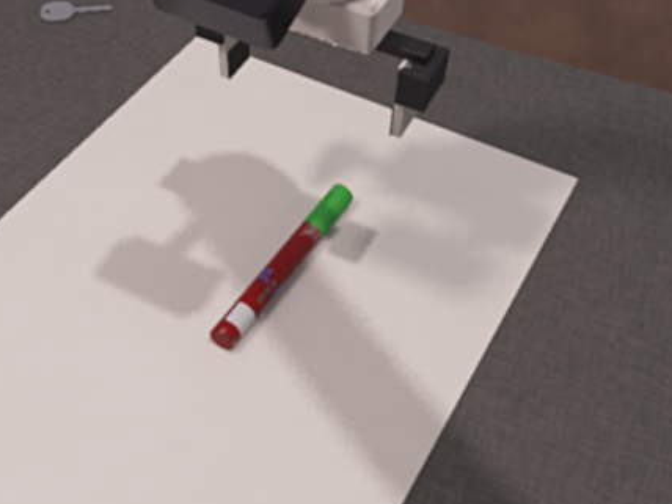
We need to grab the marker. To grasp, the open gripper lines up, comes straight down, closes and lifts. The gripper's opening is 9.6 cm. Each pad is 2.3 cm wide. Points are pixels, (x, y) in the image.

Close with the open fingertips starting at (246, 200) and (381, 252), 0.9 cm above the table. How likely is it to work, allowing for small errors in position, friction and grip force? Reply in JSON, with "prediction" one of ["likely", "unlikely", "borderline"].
{"prediction": "borderline"}
